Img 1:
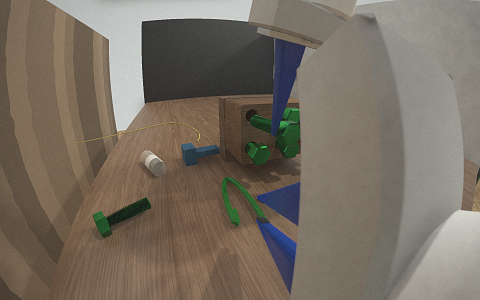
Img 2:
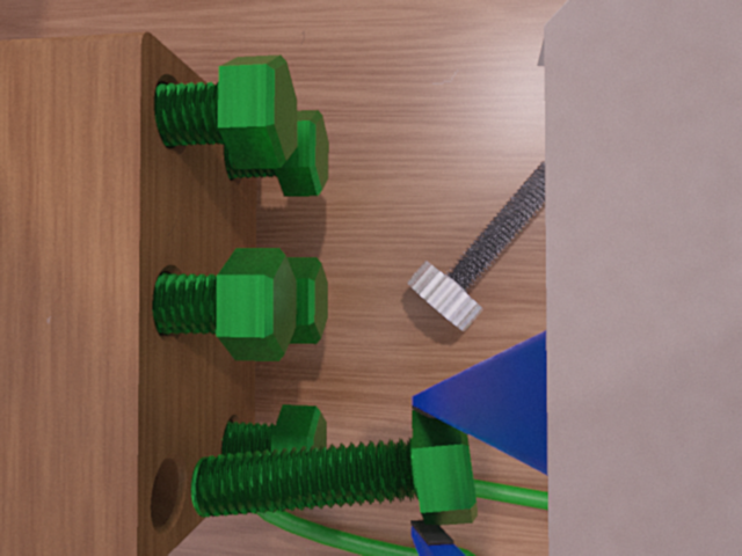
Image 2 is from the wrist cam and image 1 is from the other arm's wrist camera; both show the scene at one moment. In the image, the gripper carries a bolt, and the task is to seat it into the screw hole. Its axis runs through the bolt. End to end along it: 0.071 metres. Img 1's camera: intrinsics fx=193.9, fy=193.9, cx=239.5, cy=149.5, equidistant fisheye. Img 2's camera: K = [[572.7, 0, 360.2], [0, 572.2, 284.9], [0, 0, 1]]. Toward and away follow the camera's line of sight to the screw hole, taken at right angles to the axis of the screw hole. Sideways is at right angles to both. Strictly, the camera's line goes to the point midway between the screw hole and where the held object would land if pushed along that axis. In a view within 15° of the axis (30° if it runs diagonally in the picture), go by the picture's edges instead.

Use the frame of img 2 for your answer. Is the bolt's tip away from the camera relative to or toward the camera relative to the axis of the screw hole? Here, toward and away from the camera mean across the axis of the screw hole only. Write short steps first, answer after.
Img 2: leading end at (202, 486), screw hole at (169, 492)
Img 1: leading end at (254, 120), screw hole at (252, 116)
Let g be the gap along the axis, d the offset away from img 2's camera, and s the offset downward in img 2
s ≈ -1.9 mm
In img 2 it looks 8.1 mm out along the axis: 0.91 g + 0.42 d = 8.1
In img 1 it looks 4.0 mm across the axis (down is positive): 1.0 d + 0.1 s = 4.0
Solving: g = 7.0 mm, d = 4.2 mm
Final answer: Away
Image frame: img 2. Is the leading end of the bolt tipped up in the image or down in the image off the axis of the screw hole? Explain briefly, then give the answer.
Leading end at (202, 486)
50 mm back along its center line: (389, 470)
If it were straight, that would be at (390, 497)
The difference has a component of 26.3 px up in the image
At about 4.16 px/mm, that's 26.3 / 4.16 = 6.3 mm
Its tail end leans asin(6.3 / 50) = 7° that way, so its leading end points down in the image
Final answer: Down
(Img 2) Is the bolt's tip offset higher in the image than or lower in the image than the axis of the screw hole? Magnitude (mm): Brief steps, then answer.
Leading end at (202, 486), screw hole at (169, 492)
Gap along the axis ≈ 7.0 mm
Pushed straight in, it lands at (177, 485)
Its miss has a component of 7.6 px up in the image
Scale that way ≈ 4.07 px/mm
Offset = 7.6 / 4.07 = 1.9 mm
Final answer: Higher, 1.9 mm
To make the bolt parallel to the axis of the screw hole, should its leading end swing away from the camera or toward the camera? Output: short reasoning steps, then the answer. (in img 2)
If it were straight, the bolt would be seen about 68° from end-on
It's seen about 66° from end-on
Its tail end leans 68 - 66 = 2° toward the camera, so its leading end points away from the camera
Final answer: Toward
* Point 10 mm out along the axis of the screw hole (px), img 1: (255, 117)
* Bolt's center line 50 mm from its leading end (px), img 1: (280, 130)
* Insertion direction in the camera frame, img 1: [-0.39, -0.35, 0.86]
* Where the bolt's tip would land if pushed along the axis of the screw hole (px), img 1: (252, 119)
